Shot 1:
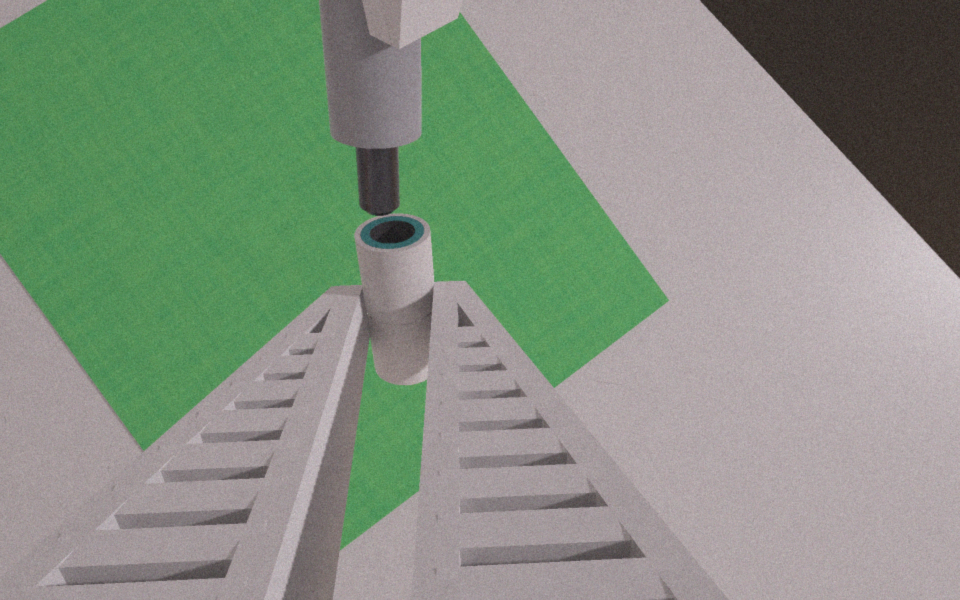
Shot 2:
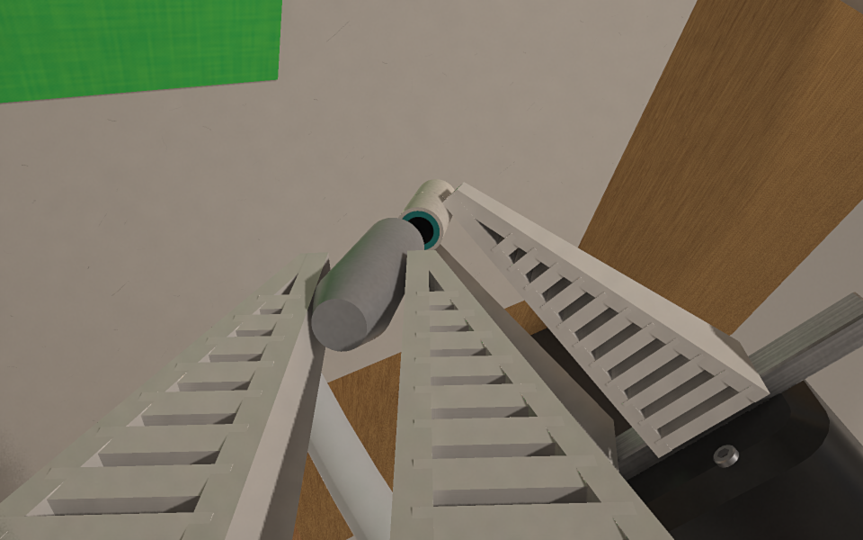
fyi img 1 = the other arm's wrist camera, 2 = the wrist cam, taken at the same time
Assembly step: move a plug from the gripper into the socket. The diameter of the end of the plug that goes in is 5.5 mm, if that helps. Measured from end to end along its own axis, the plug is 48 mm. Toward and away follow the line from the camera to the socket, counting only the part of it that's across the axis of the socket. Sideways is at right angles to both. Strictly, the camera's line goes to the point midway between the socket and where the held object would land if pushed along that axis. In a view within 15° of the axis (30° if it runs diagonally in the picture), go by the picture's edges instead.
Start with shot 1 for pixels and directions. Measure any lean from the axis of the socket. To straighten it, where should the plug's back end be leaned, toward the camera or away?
It should be leaned toward the camera.

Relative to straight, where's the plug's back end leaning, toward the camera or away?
It's leaning away from the camera.

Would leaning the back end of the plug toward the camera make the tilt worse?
No

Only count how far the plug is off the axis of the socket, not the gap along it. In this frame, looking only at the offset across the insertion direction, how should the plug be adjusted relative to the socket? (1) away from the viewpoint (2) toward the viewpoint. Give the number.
2

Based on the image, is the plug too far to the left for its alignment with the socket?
Yes

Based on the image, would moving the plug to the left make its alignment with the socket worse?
Yes

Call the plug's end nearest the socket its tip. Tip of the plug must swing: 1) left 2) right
2

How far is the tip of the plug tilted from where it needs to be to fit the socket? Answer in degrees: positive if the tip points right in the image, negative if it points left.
-4°

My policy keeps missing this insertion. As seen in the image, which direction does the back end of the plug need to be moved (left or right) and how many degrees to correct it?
Left, 4 degrees
